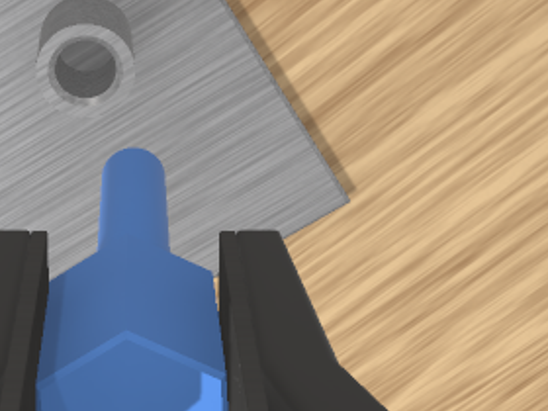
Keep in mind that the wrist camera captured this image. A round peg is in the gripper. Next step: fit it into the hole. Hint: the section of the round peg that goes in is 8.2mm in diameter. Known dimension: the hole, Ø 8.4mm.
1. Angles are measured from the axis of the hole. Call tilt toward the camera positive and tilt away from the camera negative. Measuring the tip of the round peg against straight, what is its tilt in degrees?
-2°

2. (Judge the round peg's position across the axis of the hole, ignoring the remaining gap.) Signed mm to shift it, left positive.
5.9 mm

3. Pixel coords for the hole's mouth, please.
(85, 71)

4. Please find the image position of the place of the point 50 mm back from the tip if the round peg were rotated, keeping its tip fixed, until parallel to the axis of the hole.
(150, 400)

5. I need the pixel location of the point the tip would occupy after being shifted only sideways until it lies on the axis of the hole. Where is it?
(84, 106)

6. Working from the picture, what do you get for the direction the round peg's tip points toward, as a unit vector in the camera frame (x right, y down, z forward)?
[0.00, -0.31, 0.95]

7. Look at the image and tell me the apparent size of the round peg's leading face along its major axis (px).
63 px

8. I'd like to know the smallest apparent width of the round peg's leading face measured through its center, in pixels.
58 px

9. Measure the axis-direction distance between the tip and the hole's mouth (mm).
13.5 mm

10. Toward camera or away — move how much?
9.9 mm toward the camera.

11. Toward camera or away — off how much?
9.9 mm away from the camera.

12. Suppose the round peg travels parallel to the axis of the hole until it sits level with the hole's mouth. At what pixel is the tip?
(130, 137)

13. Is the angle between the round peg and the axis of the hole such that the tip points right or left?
Right

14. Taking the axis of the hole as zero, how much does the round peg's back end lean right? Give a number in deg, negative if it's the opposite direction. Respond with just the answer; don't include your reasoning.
-2
